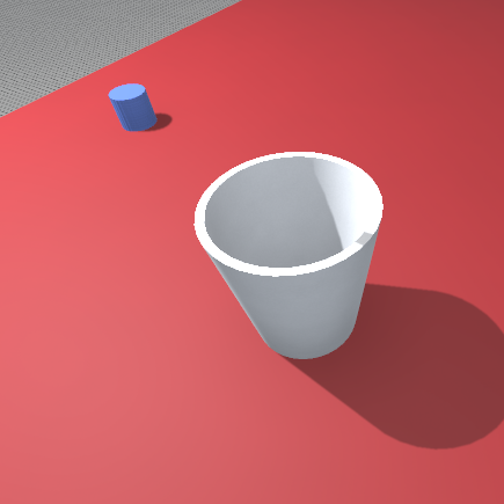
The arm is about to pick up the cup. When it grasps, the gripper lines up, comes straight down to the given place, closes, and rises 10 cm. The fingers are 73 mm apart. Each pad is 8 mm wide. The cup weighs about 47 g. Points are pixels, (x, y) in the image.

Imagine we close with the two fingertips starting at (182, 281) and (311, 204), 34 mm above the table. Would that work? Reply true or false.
false
